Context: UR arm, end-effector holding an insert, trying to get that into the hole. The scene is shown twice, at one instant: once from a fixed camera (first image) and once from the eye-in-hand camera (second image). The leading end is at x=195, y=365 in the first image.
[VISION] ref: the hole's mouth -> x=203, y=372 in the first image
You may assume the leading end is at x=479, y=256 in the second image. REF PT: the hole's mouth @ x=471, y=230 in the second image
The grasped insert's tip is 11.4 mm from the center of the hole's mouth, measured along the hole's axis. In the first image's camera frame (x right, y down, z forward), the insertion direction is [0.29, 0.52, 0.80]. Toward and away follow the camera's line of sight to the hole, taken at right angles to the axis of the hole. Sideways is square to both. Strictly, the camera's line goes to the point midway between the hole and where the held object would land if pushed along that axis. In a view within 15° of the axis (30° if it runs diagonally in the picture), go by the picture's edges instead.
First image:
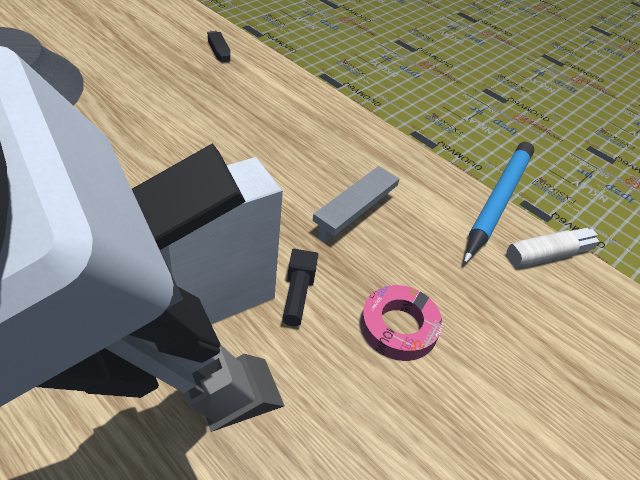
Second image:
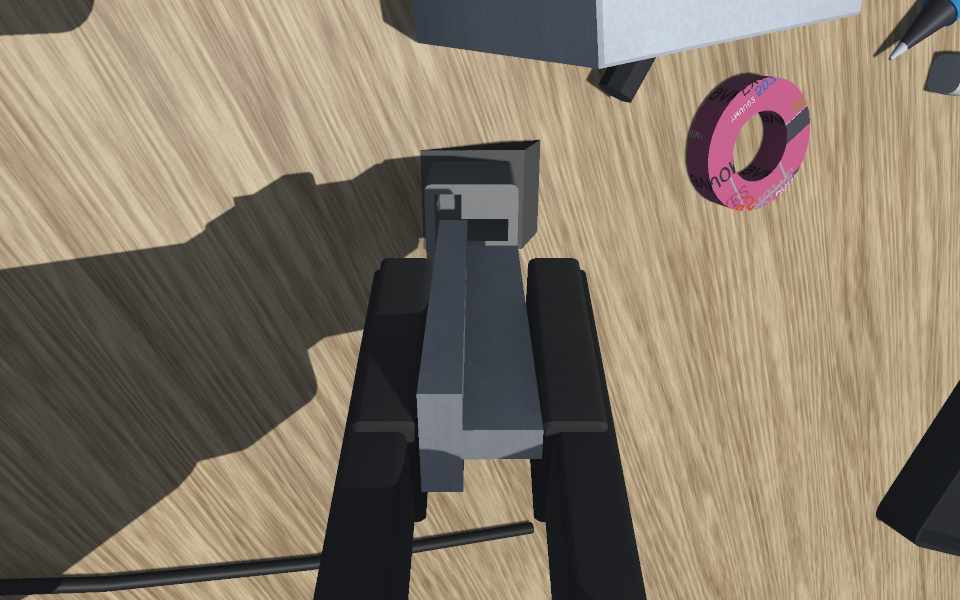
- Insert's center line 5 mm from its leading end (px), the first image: x=189, y=361
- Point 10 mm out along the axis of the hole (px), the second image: x=471, y=244

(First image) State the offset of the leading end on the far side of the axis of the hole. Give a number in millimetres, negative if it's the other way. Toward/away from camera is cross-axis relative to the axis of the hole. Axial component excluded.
-2.6

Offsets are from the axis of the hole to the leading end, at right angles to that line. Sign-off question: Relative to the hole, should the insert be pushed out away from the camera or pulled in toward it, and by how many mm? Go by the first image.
Out away from the camera, 2.6 mm

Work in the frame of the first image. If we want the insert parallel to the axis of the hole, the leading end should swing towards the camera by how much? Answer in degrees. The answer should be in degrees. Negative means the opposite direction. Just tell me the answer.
+3

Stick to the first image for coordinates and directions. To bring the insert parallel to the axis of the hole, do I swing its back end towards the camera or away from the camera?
Away

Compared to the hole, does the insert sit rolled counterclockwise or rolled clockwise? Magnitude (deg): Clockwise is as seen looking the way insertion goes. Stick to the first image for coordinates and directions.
0°
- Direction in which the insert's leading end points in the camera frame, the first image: [0.26, 0.48, 0.84]
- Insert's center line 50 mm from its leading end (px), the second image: x=480, y=396
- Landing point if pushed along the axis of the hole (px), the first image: x=208, y=374
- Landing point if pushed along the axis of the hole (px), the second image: x=479, y=238
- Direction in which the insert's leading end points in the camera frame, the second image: [-0.01, -0.46, 0.89]
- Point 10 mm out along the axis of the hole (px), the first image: x=191, y=364
